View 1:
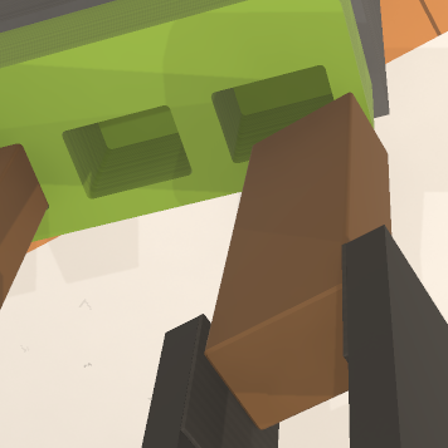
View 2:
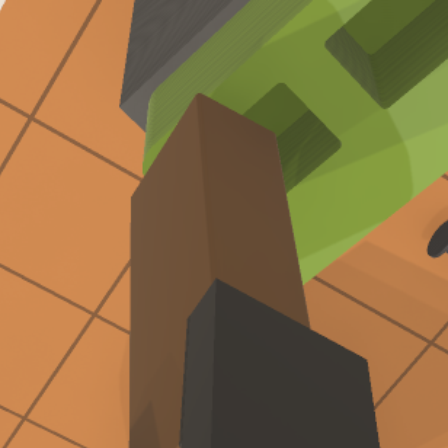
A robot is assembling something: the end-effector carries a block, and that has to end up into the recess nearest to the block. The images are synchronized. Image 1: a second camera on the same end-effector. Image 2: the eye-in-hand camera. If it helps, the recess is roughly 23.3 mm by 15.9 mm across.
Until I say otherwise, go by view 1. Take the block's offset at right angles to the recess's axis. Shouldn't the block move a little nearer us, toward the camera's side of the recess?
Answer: Yes
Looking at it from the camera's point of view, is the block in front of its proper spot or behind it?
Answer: behind
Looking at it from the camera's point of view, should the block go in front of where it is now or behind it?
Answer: front
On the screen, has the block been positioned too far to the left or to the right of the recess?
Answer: It has been positioned too far to the right.
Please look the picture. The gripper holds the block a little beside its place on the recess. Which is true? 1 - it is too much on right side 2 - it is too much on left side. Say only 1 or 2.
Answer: 1
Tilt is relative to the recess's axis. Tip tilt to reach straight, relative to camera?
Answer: 3.4° toward the camera.
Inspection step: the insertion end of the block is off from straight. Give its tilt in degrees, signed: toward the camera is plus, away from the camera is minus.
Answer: -3.4°
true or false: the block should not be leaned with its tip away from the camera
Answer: true
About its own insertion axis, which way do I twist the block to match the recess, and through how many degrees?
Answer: Clockwise, through 15.3 degrees.
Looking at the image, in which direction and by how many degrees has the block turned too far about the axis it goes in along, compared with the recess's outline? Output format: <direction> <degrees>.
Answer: counterclockwise 15.3
